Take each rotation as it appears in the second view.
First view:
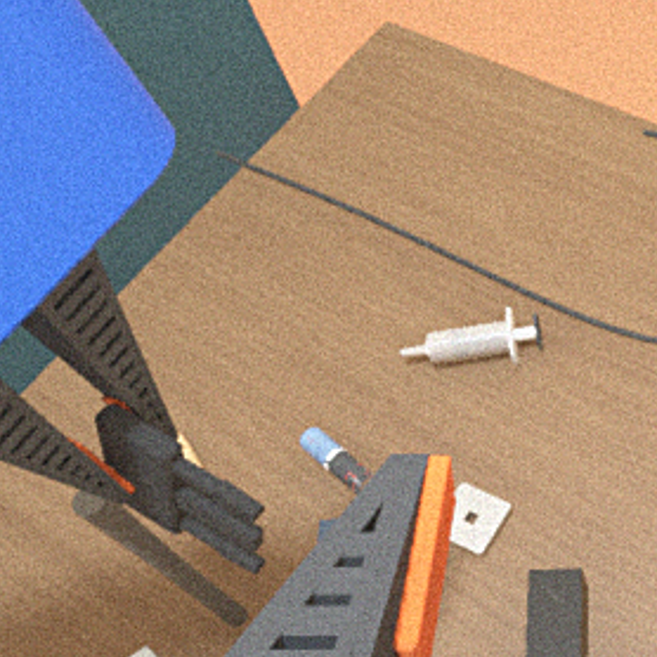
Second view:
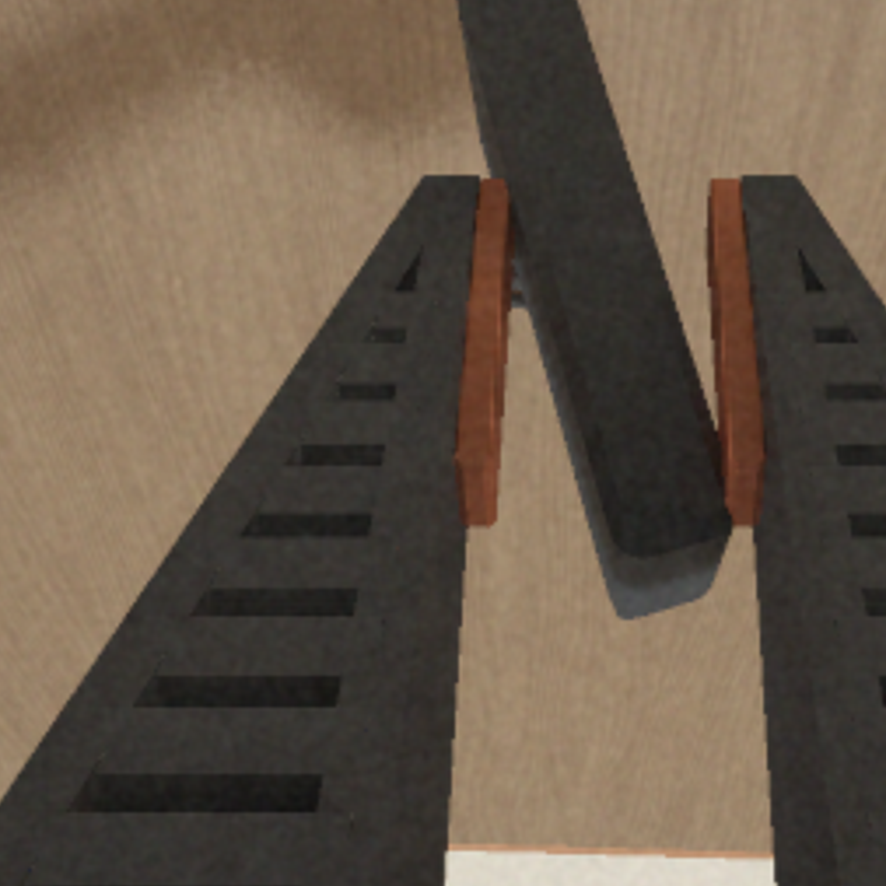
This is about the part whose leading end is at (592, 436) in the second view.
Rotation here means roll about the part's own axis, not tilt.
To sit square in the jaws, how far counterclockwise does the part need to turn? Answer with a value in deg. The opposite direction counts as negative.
-16
